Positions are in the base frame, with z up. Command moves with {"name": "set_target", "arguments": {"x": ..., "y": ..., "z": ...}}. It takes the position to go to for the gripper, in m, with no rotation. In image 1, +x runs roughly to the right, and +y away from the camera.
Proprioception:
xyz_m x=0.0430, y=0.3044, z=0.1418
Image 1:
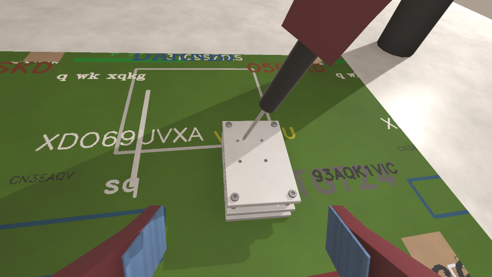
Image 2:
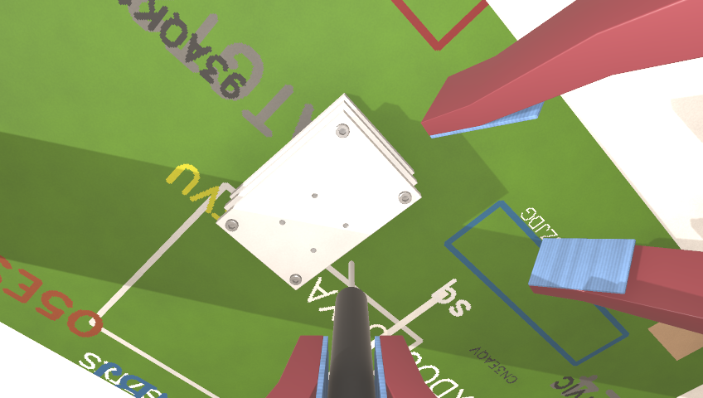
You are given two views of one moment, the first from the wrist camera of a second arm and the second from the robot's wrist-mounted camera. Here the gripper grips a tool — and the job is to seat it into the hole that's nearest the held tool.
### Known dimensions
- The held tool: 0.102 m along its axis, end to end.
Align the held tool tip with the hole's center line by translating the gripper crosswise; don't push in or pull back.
{"name": "set_target", "arguments": {"x": 0.0433, "y": 0.3072, "z": 0.1418}}
